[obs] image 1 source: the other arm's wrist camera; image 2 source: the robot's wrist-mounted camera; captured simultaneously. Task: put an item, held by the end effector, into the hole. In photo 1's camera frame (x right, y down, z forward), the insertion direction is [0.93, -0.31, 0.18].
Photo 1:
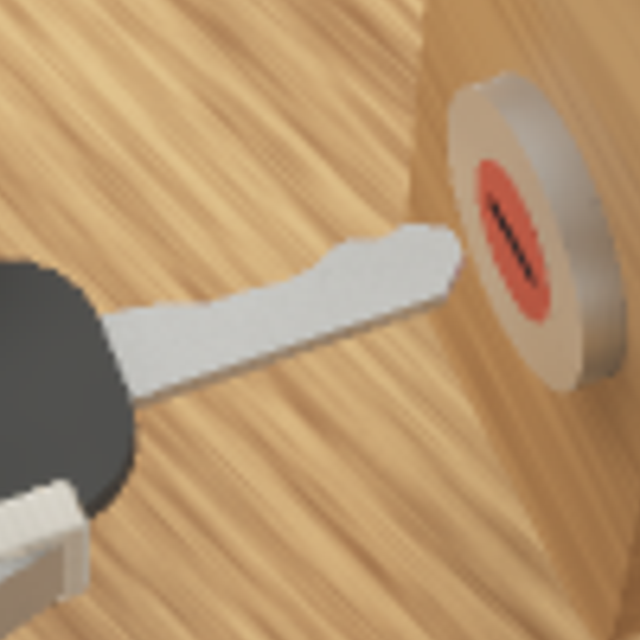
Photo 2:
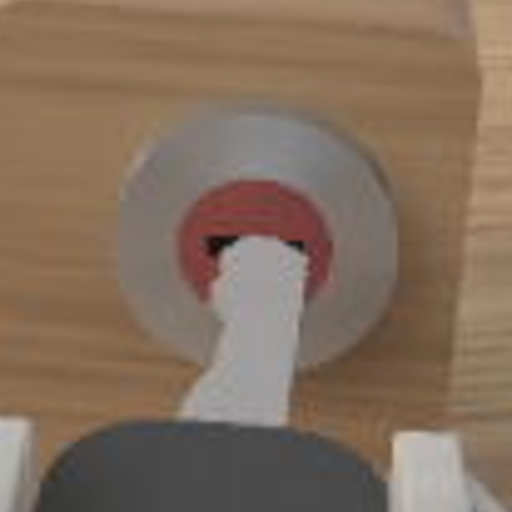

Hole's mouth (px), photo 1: (512, 240)
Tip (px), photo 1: (457, 248)
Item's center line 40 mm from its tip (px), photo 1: (7, 398)
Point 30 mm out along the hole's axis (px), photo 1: (185, 353)
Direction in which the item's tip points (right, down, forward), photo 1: [0.94, -0.31, 0.11]
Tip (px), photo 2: (261, 246)
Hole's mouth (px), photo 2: (254, 249)
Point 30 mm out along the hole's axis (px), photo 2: (238, 414)
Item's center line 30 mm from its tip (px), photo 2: (228, 435)
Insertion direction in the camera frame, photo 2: [0.07, -0.37, 0.93]
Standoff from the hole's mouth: 5.6 mm
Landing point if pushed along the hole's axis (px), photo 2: (263, 220)
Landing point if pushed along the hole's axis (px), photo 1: (518, 227)

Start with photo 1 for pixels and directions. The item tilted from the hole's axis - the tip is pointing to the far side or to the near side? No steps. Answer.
Near side

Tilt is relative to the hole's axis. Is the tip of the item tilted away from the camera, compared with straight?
No

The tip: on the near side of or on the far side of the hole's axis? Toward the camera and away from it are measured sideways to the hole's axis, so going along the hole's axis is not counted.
Near side

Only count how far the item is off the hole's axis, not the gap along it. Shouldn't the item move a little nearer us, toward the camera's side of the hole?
No

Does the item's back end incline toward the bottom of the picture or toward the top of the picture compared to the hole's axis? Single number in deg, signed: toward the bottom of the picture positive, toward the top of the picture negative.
-0.5
